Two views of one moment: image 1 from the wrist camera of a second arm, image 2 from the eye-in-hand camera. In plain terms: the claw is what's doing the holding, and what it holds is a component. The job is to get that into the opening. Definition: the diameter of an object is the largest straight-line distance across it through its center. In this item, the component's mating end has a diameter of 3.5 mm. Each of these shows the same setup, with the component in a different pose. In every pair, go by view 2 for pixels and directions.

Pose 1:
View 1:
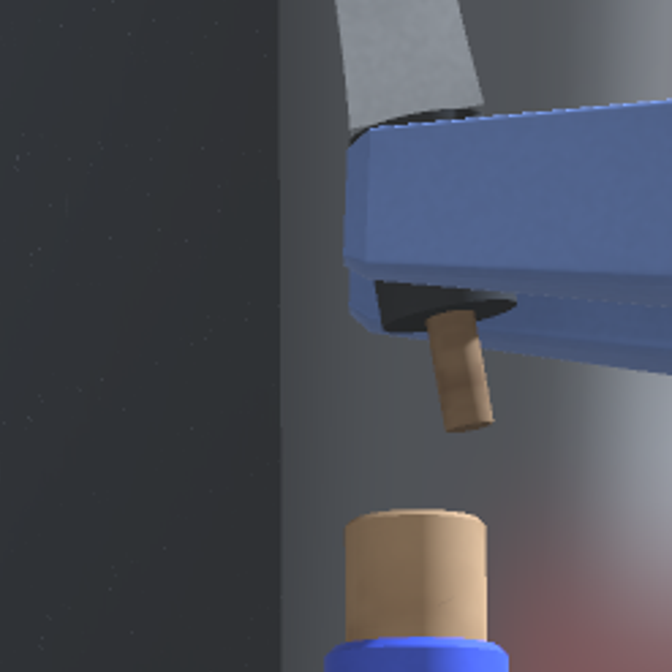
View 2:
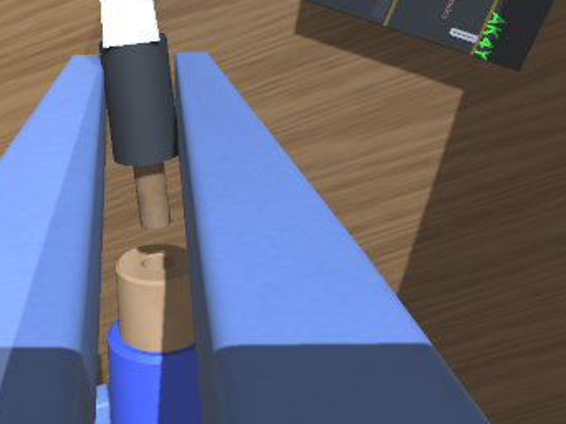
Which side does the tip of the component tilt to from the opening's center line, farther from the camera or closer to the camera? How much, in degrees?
10 degrees closer
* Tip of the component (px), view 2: (155,224)
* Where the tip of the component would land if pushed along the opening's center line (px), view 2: (158,277)

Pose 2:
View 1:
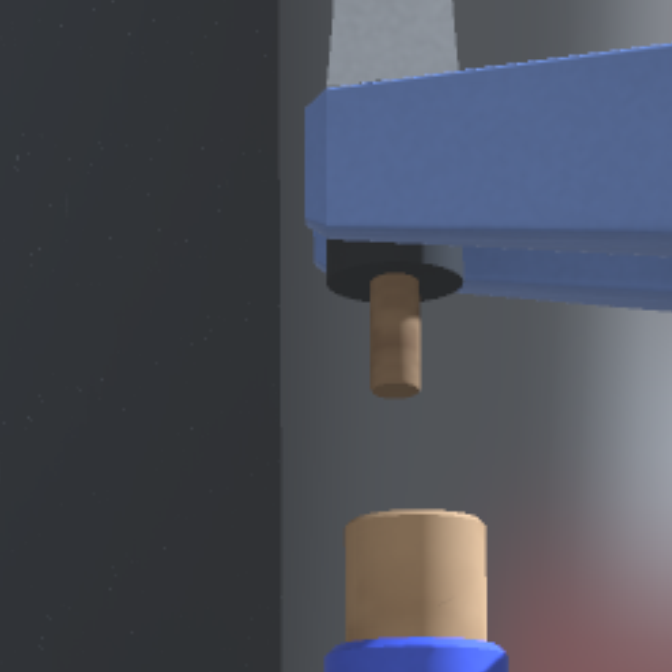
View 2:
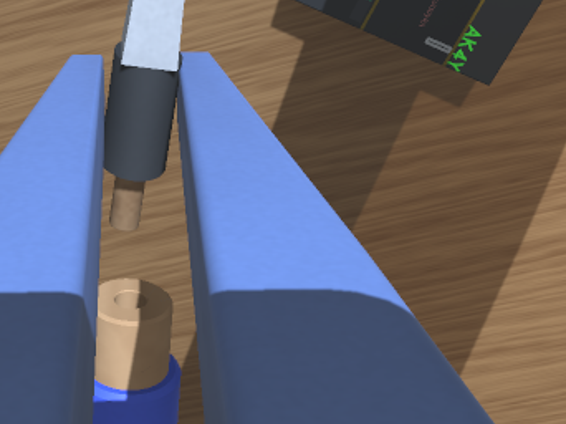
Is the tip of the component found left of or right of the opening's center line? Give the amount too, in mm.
1.3 mm left
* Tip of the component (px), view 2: (123,223)
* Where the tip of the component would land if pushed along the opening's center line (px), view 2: (120,292)

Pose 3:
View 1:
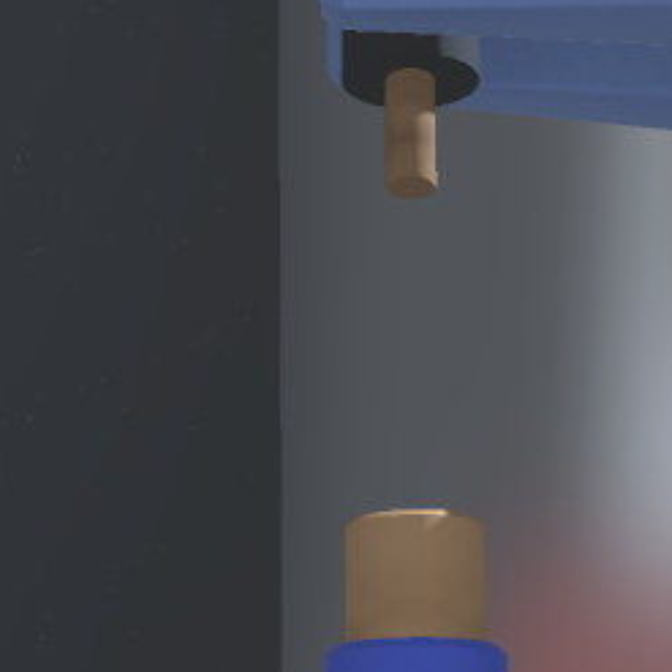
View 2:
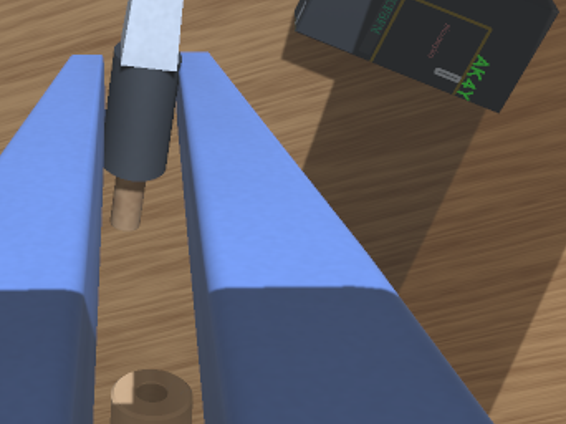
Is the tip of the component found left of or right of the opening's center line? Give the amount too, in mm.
3.6 mm left
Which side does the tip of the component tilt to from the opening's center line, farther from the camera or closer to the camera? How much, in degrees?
0 degrees
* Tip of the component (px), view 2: (124,224)
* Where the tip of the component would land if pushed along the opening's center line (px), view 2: (122,390)

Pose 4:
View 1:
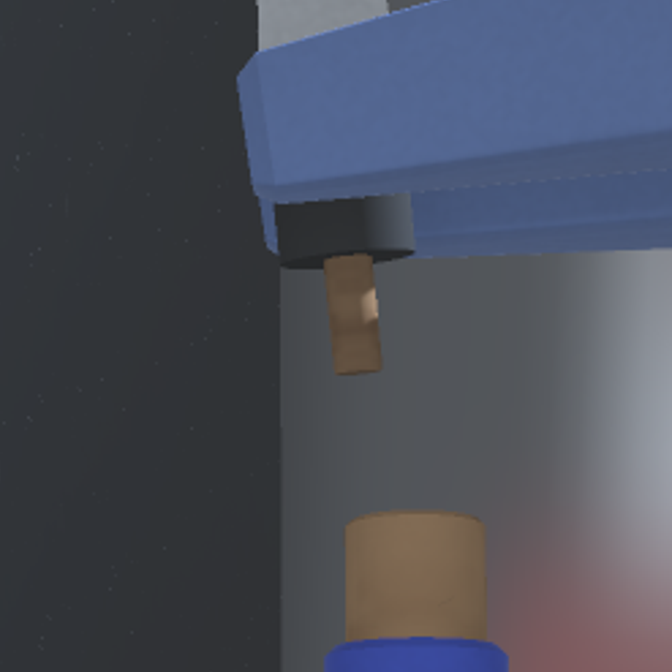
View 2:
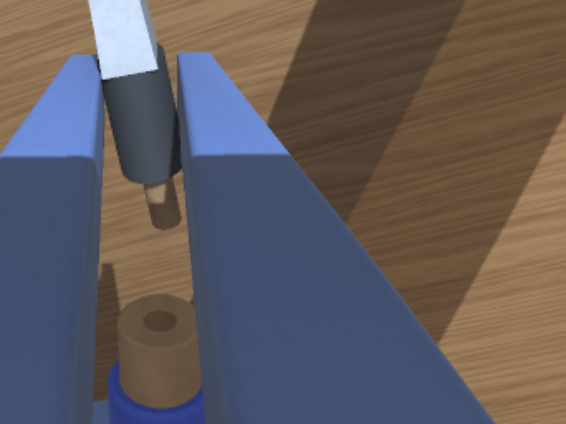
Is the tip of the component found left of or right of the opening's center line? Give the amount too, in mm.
1.0 mm right
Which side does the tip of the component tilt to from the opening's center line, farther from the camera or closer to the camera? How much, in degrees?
5 degrees closer
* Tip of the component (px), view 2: (167,221)
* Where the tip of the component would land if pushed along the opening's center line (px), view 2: (168,297)
